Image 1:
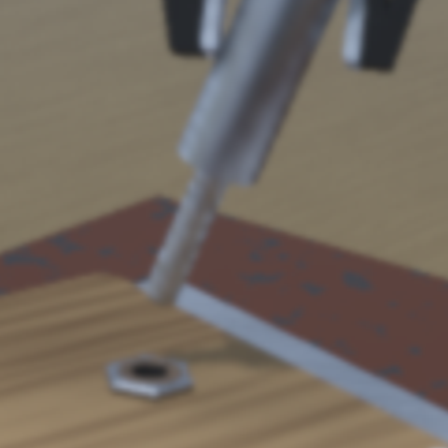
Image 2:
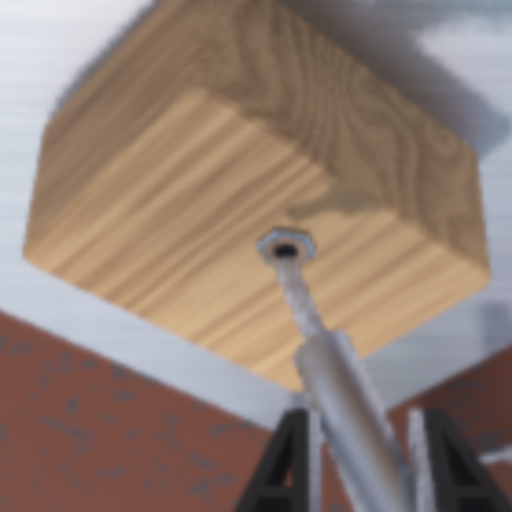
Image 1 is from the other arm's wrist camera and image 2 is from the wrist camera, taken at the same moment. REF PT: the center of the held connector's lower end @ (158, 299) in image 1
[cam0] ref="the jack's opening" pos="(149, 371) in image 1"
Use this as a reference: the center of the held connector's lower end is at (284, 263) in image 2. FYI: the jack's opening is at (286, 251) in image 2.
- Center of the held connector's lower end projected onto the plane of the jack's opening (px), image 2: (284, 230)
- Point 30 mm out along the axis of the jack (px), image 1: (160, 119)
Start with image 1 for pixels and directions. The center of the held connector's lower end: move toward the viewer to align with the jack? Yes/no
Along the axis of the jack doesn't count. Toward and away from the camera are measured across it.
Yes
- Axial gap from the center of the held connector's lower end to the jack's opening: 6.9 mm
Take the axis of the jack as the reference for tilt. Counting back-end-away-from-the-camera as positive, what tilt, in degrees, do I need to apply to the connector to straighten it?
4 degrees
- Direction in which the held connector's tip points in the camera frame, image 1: [-0.35, 0.81, 0.47]
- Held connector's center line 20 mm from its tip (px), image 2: (326, 360)
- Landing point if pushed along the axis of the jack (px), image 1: (156, 353)
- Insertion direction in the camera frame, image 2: [0.00, -0.86, 0.51]
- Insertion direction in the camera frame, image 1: [-0.02, 0.90, 0.43]
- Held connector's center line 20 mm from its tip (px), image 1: (224, 148)
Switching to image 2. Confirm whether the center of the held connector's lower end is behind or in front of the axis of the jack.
In front
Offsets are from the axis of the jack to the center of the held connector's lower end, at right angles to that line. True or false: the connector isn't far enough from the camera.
True
